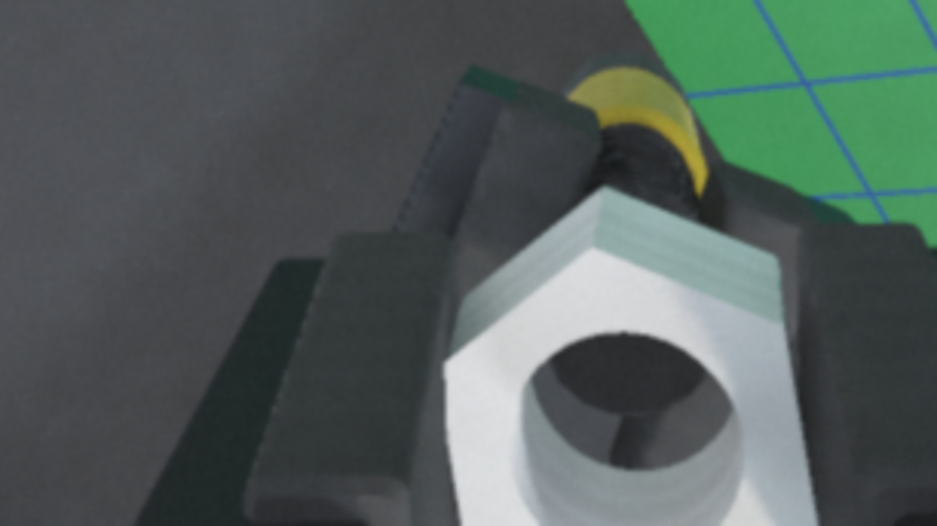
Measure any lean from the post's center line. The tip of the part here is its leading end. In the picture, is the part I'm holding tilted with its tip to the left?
No
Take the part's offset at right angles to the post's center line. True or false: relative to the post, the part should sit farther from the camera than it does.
False
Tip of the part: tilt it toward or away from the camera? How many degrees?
Away, 7°
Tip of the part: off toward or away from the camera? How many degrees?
Toward, 7°
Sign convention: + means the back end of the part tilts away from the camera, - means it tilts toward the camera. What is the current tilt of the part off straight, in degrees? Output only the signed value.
+7
